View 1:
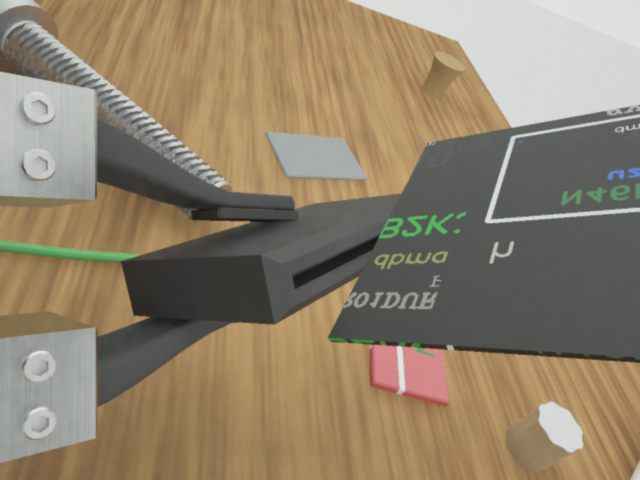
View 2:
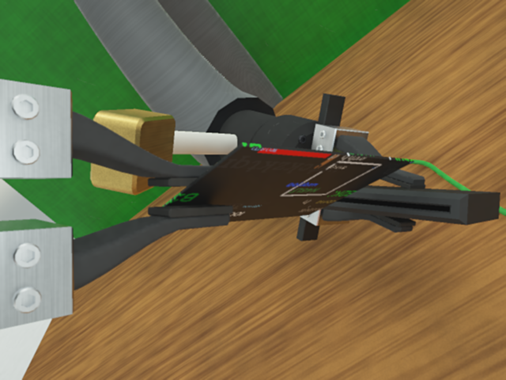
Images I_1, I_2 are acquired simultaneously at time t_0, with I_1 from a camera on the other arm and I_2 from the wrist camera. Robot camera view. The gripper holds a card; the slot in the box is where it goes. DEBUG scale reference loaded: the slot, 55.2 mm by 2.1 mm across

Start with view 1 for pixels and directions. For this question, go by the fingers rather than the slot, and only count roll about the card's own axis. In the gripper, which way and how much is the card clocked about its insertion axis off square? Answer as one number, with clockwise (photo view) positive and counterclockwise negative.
-25°
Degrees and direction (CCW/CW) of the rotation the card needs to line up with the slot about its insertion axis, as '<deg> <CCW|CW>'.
27 CW
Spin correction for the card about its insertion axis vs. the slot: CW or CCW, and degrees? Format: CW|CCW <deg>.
CW 27
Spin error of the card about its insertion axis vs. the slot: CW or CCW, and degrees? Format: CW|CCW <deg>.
CCW 27
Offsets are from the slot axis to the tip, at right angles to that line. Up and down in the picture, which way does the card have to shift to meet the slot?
Down
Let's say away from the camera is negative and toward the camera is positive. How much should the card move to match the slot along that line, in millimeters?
-8.1 mm
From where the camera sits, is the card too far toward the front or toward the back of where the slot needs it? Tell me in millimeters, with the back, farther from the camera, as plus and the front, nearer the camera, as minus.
-8.1 mm
